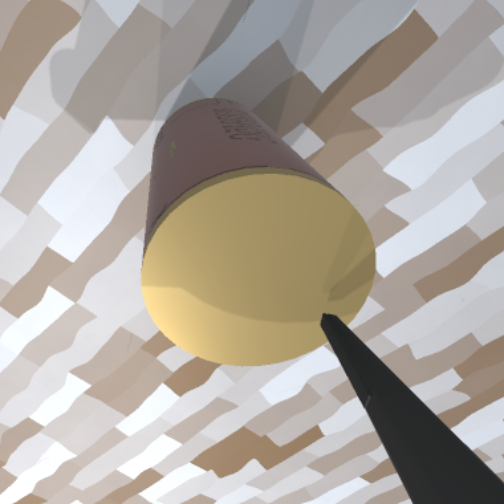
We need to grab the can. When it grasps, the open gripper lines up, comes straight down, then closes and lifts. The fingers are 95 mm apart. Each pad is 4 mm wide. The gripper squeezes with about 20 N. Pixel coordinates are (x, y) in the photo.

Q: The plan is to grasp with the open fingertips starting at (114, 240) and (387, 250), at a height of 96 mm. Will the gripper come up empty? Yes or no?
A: No
